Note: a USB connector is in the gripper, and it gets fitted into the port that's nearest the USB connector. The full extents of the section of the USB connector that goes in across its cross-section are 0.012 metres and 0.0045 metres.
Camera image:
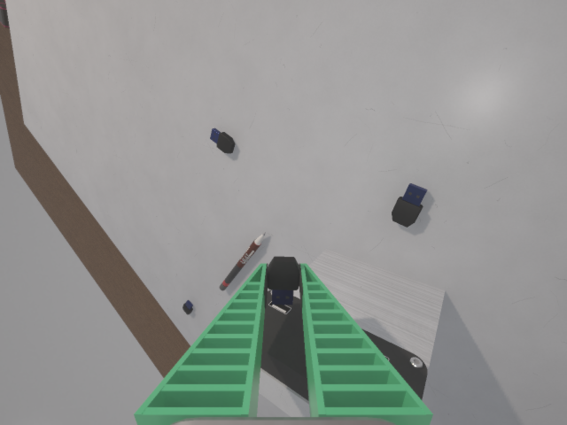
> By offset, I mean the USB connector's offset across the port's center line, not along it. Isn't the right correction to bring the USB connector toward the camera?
No

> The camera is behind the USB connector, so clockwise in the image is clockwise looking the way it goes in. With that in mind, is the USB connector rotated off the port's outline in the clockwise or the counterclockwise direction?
It's rotated off in the counterclockwise direction.

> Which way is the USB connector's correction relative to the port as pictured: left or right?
Left

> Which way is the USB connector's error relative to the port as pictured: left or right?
Right
